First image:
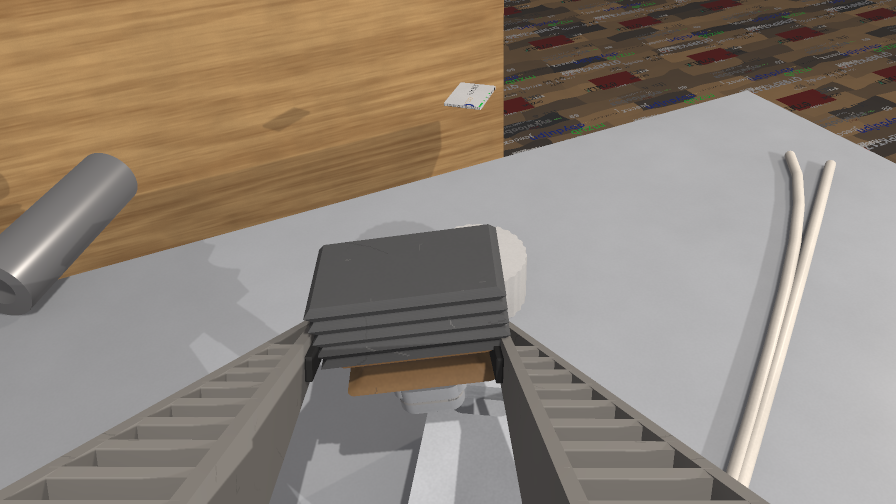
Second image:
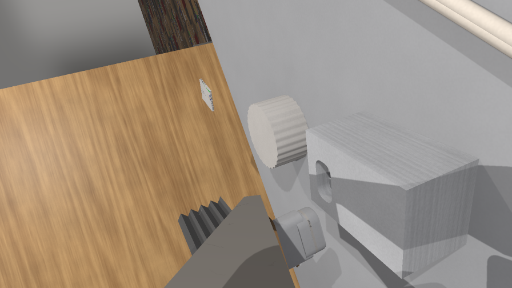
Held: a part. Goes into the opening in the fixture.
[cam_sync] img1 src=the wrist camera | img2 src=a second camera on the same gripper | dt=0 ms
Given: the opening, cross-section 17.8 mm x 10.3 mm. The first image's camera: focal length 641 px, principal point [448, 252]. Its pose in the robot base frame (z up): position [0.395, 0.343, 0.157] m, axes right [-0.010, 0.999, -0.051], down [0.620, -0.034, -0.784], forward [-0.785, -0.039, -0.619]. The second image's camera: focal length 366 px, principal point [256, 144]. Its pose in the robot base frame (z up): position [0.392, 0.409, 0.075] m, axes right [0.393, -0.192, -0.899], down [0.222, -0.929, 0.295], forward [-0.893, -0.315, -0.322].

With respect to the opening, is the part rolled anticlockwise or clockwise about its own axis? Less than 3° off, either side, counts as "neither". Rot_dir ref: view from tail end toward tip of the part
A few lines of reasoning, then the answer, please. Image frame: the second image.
Across its tip, its midline runs from [311, 208] to [321, 244]
Matched to the opening, that would run from [313, 210] to [319, 242]
So it's rolled about 10° anticlockwise
Final answer: anticlockwise
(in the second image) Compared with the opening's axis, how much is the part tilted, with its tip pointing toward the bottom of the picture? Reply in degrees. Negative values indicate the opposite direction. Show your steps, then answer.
Tip at [316, 226]
10 mm back along its center line: [293, 238]
If it were straight, that would be at [293, 236]
The difference has a component of 1.5 px toward the bottom of the picture
At about 2.78 px/mm, that's 1.5 / 2.78 = 0.5 mm
Its tail end leans asin(0.5 / 10) = 3° that way, so its tip points toward the top of the picture
Final answer: -3
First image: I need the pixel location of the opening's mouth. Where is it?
[481, 400]
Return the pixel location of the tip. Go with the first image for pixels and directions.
[433, 398]
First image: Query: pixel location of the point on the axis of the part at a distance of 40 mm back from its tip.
[408, 285]
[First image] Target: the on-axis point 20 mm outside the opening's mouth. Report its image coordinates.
[480, 352]
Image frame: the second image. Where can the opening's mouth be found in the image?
[323, 181]
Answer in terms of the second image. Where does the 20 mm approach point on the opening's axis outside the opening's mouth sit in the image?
[279, 199]
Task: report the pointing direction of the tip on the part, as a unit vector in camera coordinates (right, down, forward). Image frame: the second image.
[0.89, -0.36, 0.27]
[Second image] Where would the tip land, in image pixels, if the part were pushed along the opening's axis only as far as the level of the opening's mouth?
[338, 217]
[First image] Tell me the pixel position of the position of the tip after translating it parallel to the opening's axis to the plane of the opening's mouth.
[435, 421]
